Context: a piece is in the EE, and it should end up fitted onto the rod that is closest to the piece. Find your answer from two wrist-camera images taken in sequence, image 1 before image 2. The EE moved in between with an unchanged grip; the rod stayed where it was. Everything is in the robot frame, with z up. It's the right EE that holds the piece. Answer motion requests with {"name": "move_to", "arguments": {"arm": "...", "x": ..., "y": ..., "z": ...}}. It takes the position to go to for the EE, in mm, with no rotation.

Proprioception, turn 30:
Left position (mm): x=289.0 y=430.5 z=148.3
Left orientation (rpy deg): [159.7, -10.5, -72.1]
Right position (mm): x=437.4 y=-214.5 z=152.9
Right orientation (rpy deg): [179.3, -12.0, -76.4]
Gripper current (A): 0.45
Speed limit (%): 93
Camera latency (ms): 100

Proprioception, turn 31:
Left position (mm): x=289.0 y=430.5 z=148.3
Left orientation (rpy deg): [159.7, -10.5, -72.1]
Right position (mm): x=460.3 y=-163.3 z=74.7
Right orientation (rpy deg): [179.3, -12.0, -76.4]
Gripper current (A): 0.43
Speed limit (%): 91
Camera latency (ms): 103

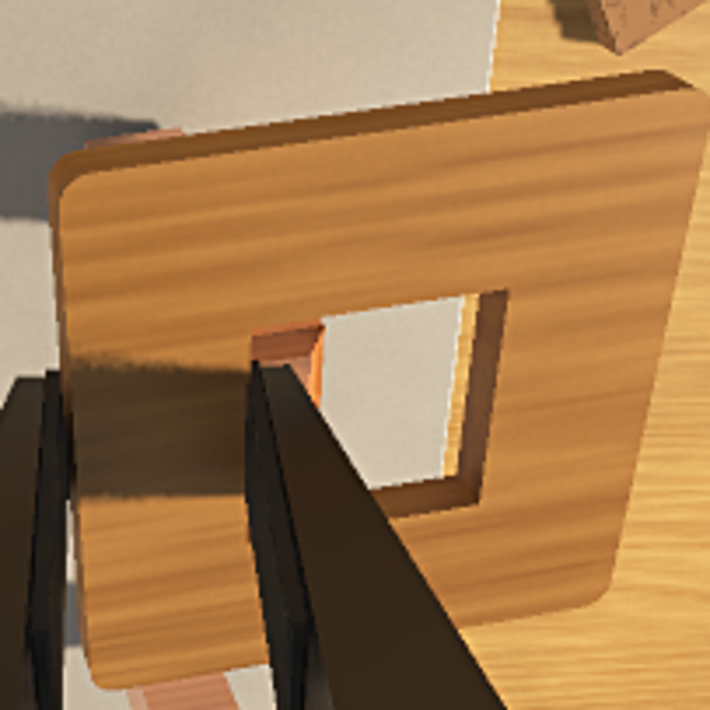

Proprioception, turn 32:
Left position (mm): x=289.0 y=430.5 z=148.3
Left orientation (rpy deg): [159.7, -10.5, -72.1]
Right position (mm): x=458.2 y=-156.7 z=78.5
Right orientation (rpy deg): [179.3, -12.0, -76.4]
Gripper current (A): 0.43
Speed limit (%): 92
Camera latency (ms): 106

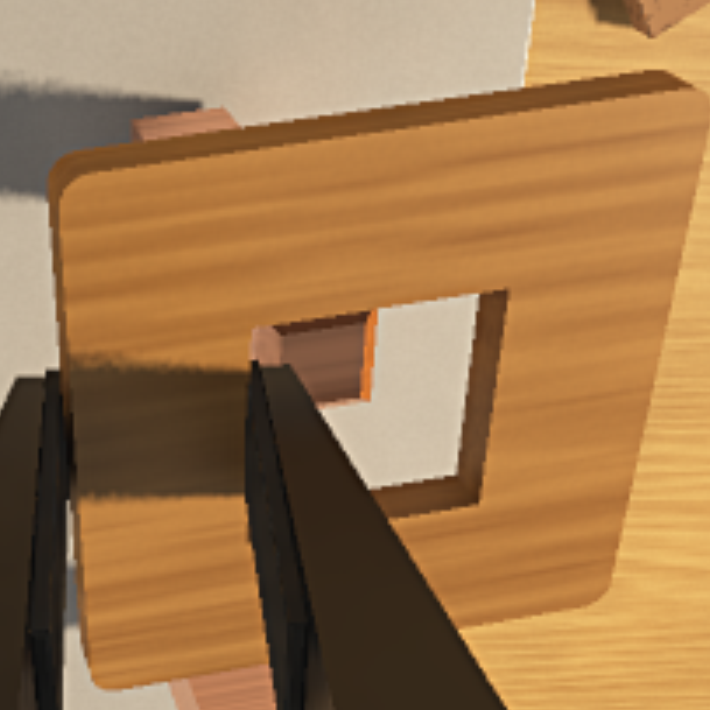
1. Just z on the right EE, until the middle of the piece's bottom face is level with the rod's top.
{"name": "move_to", "arguments": {"arm": "right", "x": 458.2, "y": -156.7, "z": 71.9}}
